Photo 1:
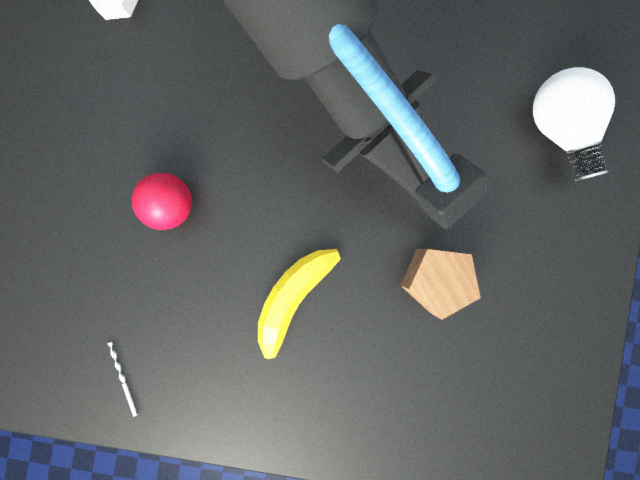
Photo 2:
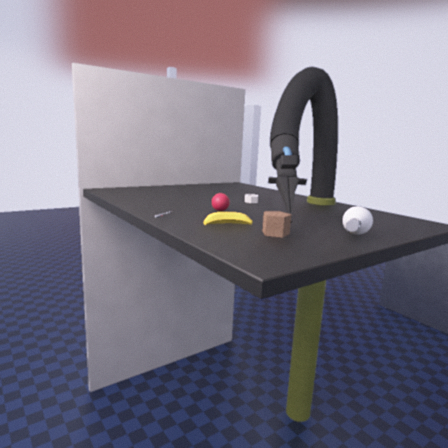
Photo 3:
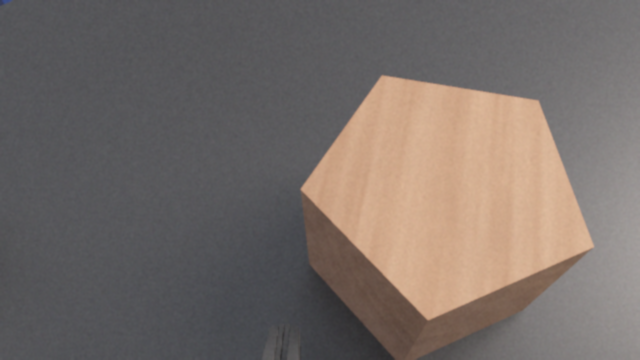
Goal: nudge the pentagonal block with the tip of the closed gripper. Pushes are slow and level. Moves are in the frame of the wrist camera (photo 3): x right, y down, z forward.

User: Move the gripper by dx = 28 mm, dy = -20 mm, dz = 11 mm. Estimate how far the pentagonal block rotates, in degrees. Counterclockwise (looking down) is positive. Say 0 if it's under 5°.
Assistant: 0

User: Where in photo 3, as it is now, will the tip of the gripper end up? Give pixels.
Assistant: [407, 237]
